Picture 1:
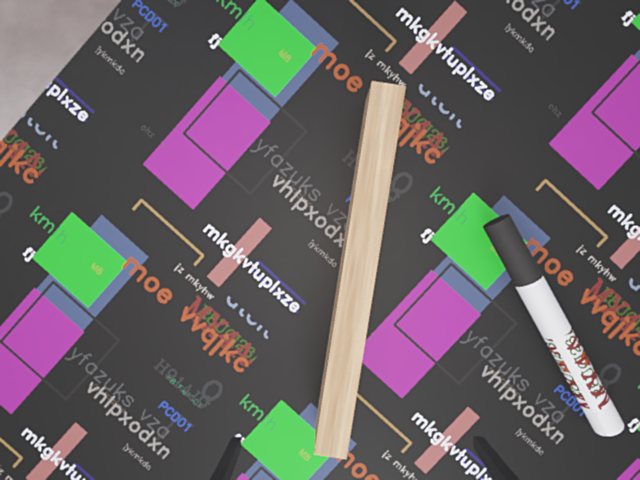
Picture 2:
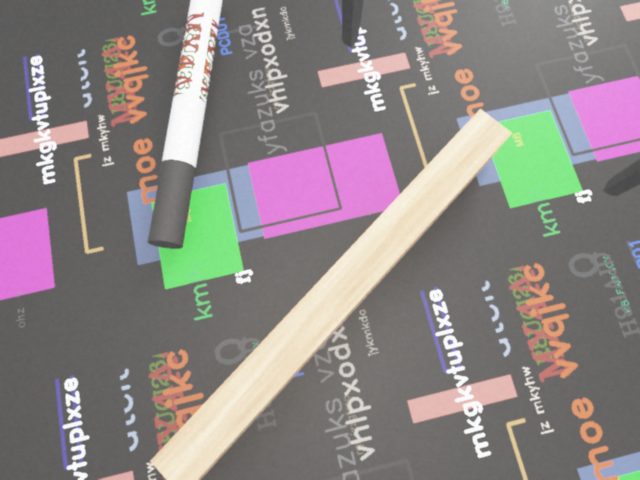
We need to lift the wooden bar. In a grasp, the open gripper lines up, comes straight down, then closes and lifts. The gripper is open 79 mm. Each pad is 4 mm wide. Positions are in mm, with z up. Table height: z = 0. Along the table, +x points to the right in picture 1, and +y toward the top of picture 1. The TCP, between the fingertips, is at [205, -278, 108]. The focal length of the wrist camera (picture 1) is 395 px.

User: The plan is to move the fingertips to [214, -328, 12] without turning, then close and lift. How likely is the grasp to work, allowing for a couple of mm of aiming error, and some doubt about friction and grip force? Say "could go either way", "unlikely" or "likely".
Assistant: could go either way
